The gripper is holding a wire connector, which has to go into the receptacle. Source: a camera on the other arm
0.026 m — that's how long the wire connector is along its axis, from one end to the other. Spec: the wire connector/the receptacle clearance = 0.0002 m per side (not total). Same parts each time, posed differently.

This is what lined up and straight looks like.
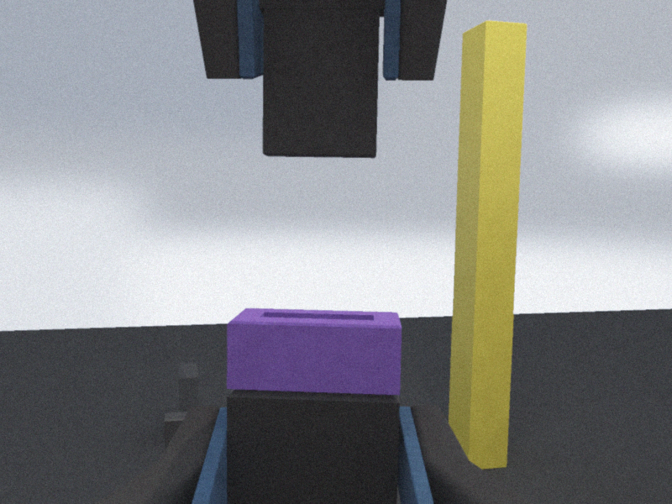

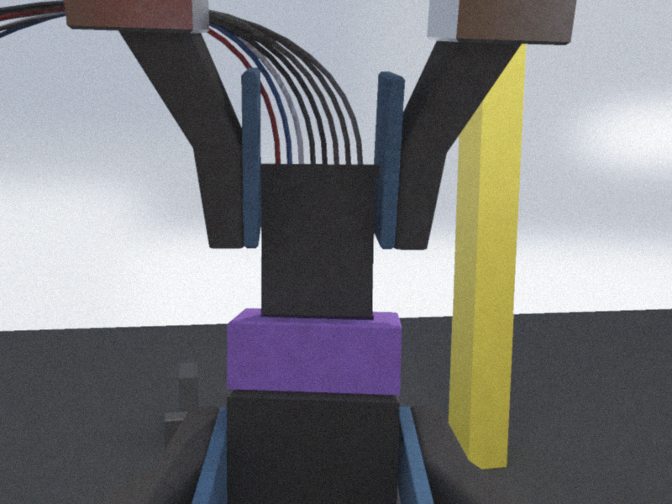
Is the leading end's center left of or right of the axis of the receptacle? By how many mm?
0.0 mm
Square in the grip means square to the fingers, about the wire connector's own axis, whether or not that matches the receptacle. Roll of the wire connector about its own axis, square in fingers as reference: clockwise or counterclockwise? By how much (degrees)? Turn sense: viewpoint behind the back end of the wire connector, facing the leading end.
8° clockwise
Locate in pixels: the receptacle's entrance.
x=317, y=316
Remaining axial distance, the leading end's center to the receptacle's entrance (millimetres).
0.2 mm
